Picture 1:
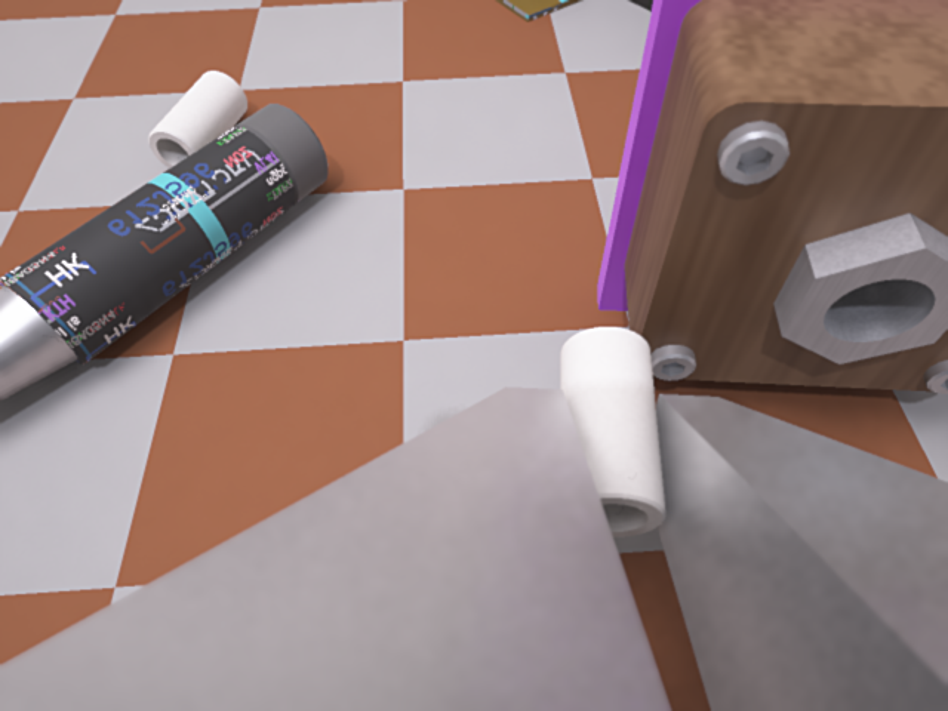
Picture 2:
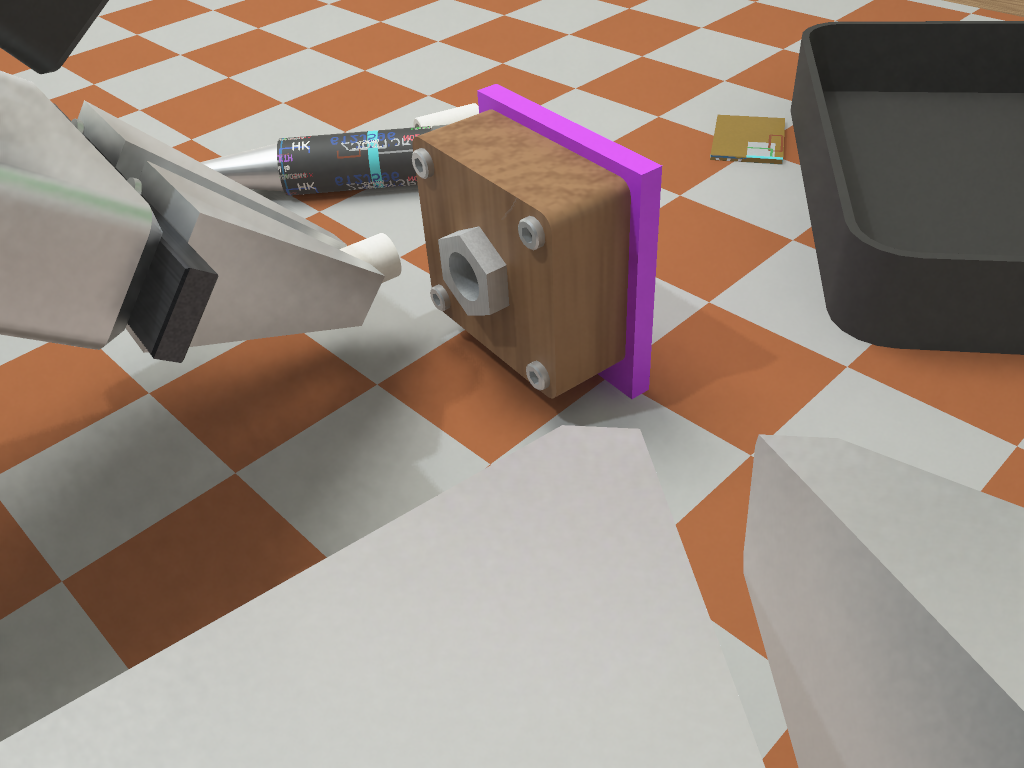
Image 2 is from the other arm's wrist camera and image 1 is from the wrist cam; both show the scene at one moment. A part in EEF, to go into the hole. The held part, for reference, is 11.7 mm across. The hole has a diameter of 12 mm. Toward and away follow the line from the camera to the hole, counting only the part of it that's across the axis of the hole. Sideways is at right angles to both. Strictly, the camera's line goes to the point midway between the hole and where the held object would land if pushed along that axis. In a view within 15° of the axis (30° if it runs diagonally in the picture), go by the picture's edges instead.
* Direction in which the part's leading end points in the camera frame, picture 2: [0.80, -0.41, 0.43]
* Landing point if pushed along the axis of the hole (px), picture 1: [604, 342]
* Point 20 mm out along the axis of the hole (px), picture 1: [931, 460]
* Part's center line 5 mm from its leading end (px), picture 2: [372, 261]
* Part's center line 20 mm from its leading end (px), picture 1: [611, 493]
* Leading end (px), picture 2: [389, 254]

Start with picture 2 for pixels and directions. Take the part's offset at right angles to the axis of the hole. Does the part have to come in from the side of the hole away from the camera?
Yes

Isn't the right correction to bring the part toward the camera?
Yes
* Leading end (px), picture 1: [605, 354]
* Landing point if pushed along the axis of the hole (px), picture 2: [395, 252]
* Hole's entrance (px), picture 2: [463, 276]
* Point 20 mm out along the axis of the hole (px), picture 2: [388, 311]
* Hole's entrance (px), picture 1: [877, 312]

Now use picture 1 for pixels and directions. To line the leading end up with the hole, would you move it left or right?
Right

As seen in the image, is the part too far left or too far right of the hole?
Too far left
